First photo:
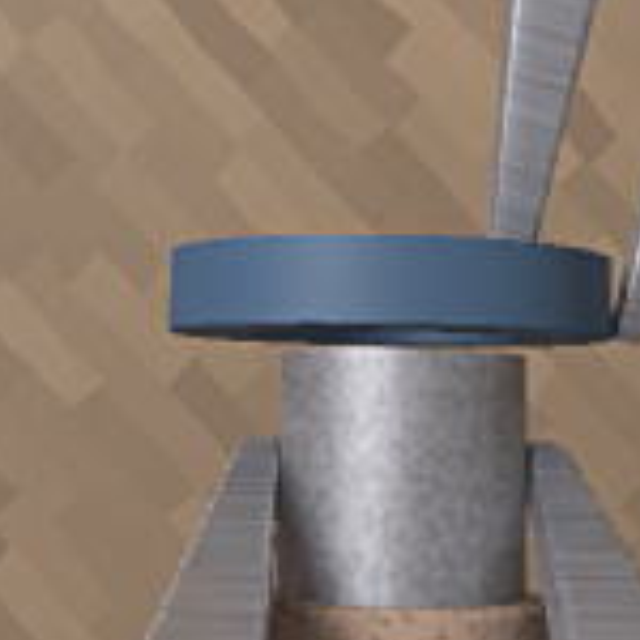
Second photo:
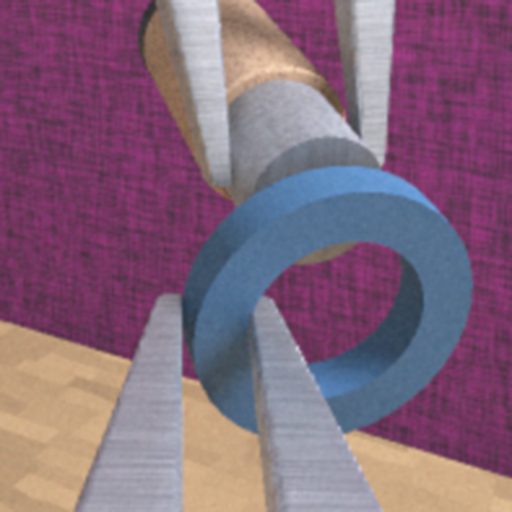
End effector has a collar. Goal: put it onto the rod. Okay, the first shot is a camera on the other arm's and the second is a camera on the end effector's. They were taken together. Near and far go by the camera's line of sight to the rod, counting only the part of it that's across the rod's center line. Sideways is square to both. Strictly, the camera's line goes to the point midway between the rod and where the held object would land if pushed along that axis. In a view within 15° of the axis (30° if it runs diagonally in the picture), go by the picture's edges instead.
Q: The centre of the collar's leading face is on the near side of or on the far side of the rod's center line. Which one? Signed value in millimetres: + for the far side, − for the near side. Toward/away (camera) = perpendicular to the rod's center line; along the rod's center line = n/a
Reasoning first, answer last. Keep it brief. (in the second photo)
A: The second photo: leading end at (318, 290), rod at (317, 202)
The first photo: leading end at (389, 337), rod at (404, 353)
Let g be the gap along the axis, d the offset away from the second photo's camera, and s the offset to the right in the second photo
s ≈ -7.4 mm
In the second photo it looks 11.3 mm out along the axis: 0.62 g + 0.79 d + 0.03 s = 11.3
In the first photo it looks 1.6 mm out along the axis: 1.0 g - 0.03 d + 0.02 s = 1.6
Solving: g = 2.1 mm, d = 12.9 mm
=> 12.9

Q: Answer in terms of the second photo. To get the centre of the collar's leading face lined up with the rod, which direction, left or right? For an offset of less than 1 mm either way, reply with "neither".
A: right
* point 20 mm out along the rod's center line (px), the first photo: (407, 139)
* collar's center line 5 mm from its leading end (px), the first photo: (390, 287)
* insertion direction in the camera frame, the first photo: [-0.02, 0.97, -0.25]
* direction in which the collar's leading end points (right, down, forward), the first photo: [-0.02, 0.97, -0.25]
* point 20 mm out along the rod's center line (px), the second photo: (370, 277)
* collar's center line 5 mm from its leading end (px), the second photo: (330, 310)
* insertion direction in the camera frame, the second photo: [-0.27, -0.37, 0.89]
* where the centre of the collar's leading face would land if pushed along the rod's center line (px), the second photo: (313, 282)
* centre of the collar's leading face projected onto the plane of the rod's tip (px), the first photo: (388, 359)
